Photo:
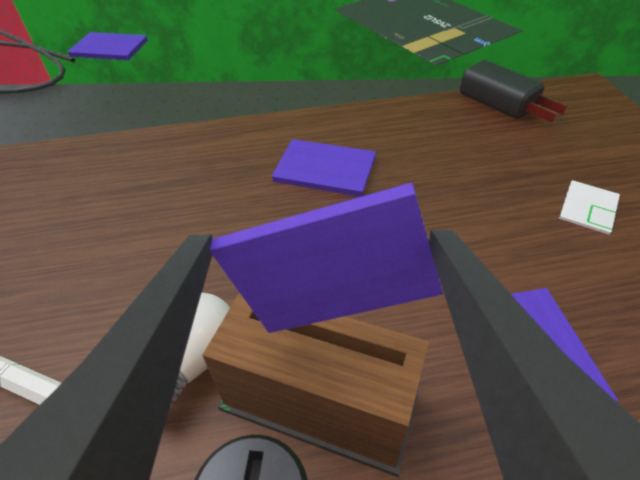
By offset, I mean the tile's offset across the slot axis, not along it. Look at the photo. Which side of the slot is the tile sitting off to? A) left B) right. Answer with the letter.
B

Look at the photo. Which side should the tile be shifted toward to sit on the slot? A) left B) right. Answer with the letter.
A

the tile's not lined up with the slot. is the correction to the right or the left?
to the left

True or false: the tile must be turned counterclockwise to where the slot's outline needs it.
False

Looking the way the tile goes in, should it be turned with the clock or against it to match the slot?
With it

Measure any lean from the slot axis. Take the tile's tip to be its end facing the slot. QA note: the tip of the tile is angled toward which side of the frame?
Right

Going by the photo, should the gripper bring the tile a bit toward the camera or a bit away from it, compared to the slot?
A bit away from the camera, 3 mm.

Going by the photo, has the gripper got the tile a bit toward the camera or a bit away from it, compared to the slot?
A bit toward the camera, 3 mm.

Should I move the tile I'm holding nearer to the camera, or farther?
I should move it farther.

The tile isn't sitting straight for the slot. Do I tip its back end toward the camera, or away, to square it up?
Toward

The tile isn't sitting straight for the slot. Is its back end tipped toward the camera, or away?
Away

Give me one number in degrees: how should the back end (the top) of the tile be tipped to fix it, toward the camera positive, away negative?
+5°
